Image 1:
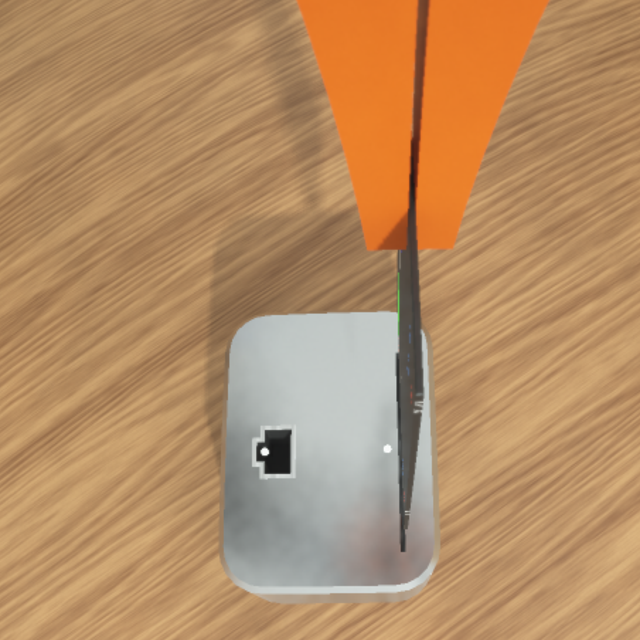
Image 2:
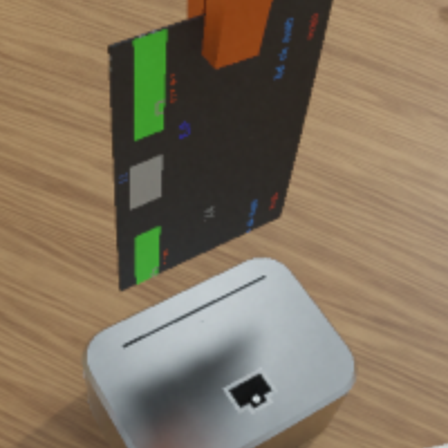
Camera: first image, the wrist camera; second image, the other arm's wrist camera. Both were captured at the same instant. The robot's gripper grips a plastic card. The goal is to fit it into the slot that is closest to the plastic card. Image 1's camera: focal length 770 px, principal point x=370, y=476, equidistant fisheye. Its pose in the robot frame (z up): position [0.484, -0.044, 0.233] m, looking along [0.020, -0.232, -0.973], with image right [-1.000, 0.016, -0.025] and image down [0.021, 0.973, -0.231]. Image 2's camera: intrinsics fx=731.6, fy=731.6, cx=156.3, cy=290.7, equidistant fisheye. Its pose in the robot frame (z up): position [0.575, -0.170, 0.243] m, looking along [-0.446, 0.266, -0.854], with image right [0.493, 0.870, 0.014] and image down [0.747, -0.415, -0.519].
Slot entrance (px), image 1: x=400, y=448
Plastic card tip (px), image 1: x=402, y=408
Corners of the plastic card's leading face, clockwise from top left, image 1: x=397, y=303, x=401, y=303, x=407, y=522, x=403, y=522
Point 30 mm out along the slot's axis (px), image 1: x=402, y=413
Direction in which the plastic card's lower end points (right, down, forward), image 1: [0.03, 0.23, 0.97]
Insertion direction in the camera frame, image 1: [0.02, 0.23, 0.97]
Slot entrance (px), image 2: x=196, y=310
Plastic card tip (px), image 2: x=203, y=252
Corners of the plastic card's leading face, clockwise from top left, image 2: x=123, y=288, x=275, y=217, x=277, y=219, x=124, y=290
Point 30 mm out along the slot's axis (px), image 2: x=202, y=259
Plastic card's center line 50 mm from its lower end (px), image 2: x=218, y=130
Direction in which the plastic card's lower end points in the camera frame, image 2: [-0.02, 0.52, 0.85]
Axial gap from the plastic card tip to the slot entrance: 33.5 mm
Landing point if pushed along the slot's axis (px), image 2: x=196, y=310
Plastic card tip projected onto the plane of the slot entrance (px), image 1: x=400, y=448
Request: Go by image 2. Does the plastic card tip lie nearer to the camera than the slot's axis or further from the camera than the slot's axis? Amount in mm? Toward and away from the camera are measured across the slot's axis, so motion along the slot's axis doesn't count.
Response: 0.0 mm
